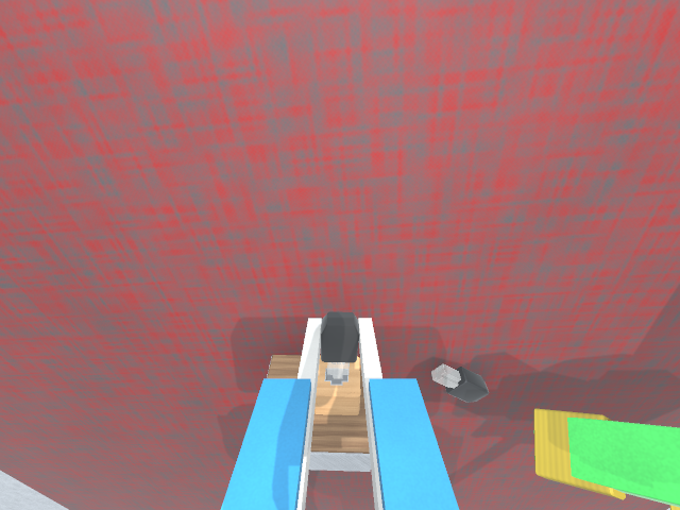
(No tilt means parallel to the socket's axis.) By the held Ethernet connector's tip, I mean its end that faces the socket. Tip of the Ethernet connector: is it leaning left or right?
Left.
